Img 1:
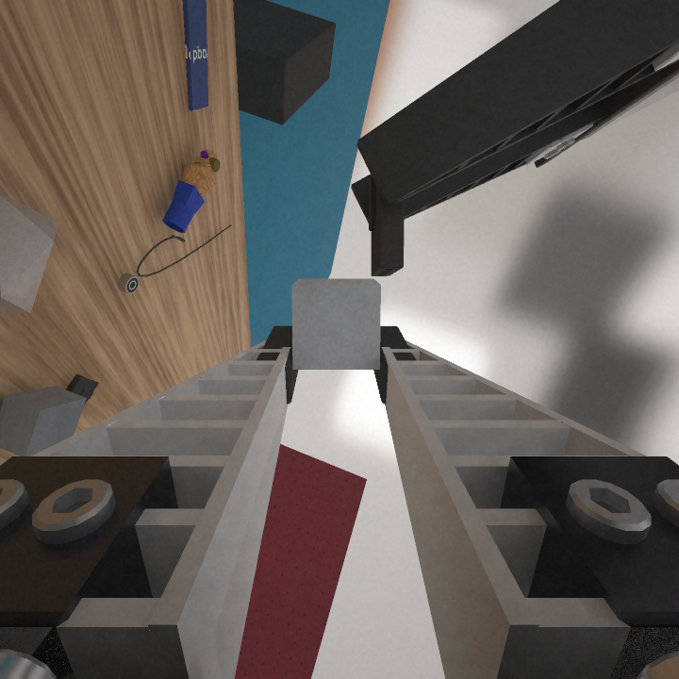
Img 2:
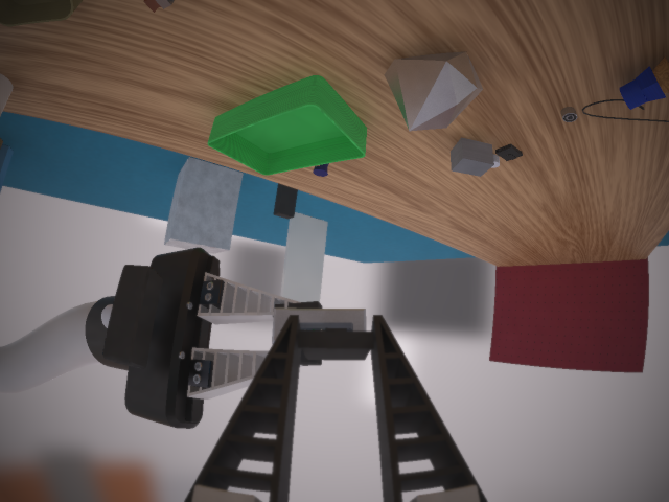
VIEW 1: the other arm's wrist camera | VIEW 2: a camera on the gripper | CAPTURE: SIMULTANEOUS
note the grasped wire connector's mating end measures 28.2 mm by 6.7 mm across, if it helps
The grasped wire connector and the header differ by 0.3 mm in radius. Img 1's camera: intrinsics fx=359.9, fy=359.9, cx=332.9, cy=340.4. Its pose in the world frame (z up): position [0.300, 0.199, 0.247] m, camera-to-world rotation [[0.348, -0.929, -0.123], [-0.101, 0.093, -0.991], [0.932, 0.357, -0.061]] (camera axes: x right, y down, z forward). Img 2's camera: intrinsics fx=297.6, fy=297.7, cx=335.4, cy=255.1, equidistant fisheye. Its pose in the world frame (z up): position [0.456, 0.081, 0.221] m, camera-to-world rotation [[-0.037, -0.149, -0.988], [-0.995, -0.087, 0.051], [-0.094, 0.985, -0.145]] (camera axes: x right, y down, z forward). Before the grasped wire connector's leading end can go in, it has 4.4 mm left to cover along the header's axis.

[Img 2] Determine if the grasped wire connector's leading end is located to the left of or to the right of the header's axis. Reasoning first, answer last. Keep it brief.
Leading end at x=336, y=353, header at x=325, y=329
Gap along the axis ≈ 4.4 mm
Pushed straight in, it lands at x=336, y=355
Its miss has a component of 11.1 px to the right
Scale that way ≈ 1.98 px/mm
Offset = 11.1 / 1.98 = 5.6 mm
Final answer: Right

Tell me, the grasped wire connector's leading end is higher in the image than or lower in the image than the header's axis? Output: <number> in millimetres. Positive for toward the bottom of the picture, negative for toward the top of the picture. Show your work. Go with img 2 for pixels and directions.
Leading end at x=336, y=353, header at x=325, y=329
Gap along the axis ≈ 4.4 mm
Pushed straight in, it lands at x=336, y=355
Its miss has a component of 25.6 px toward the bottom of the picture
Scale that way ≈ 1.91 px/mm
Offset = 25.6 / 1.91 = 13.4 mm
Final answer: 13.4

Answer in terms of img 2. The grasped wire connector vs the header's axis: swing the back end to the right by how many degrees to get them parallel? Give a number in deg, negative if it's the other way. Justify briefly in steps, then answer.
Leading end at x=336, y=353
20 mm back along its center line: x=336, y=345
If it were straight, that would be at x=336, y=345
The difference has a component of 0.2 px to the left
At about 2.38 px/mm, that's 0.2 / 2.38 = 0.1 mm
Its back end leans asin(0.1 / 20) = 0° that way
Final answer: 0
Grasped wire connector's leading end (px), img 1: x=385, y=272
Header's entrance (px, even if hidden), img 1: x=342, y=285
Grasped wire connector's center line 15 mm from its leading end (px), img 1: x=385, y=223
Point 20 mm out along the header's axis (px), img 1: x=342, y=216
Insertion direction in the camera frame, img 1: [0.00, 1.00, 0.09]
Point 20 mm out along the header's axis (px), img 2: x=323, y=318
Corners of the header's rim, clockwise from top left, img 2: x=297, y=322, x=353, y=322, x=353, y=336, x=297, y=336
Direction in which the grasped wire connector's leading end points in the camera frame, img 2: [0.01, 0.49, 0.87]
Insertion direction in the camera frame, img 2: [0.00, 0.48, 0.88]
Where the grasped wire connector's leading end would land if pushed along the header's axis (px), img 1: x=385, y=286

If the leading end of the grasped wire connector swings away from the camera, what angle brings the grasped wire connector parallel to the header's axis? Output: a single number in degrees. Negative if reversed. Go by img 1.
0
